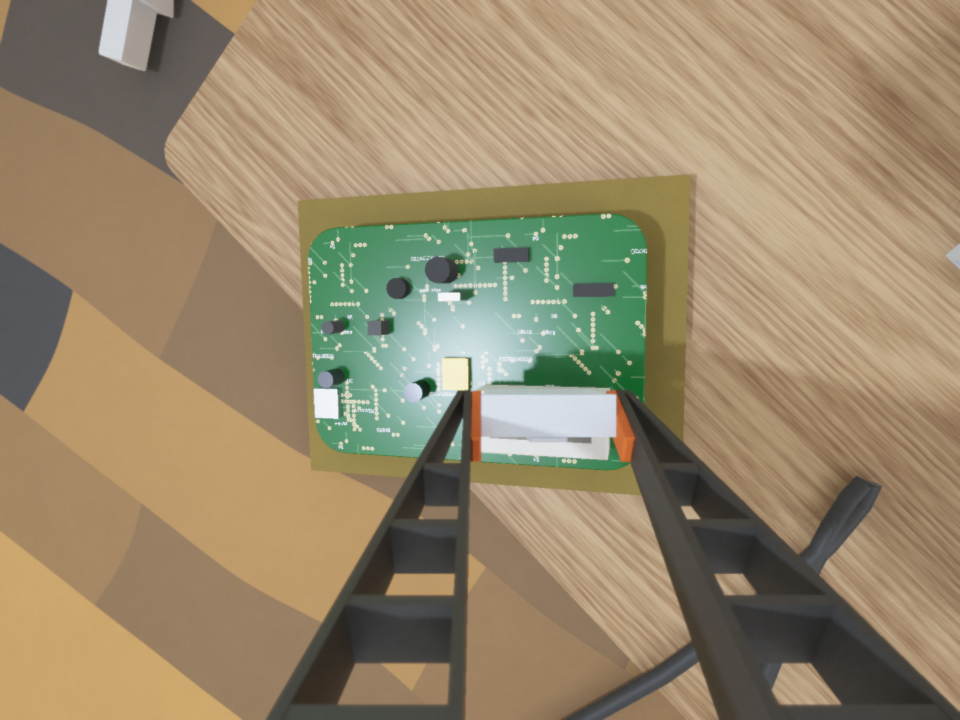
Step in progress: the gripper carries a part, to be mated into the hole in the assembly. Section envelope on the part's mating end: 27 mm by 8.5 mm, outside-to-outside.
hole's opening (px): [539, 424]
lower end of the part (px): [536, 405]
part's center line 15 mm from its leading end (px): [543, 411]
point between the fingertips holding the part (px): [543, 401]
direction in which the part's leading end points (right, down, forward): [0.00, -0.01, 1.00]
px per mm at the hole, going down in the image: 3.7
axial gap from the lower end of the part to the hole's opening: 4.6 mm
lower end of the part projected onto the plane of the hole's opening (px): [539, 402]
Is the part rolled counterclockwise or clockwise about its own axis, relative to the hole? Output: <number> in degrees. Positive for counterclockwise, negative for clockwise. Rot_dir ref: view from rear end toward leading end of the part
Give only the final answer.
0.0
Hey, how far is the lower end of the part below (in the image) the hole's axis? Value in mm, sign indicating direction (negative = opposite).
-6.1
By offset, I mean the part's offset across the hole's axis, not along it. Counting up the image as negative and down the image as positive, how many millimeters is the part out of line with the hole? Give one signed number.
-6.1 mm
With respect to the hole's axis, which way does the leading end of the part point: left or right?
left
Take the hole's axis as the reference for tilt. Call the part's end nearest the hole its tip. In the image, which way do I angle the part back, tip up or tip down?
Tip up
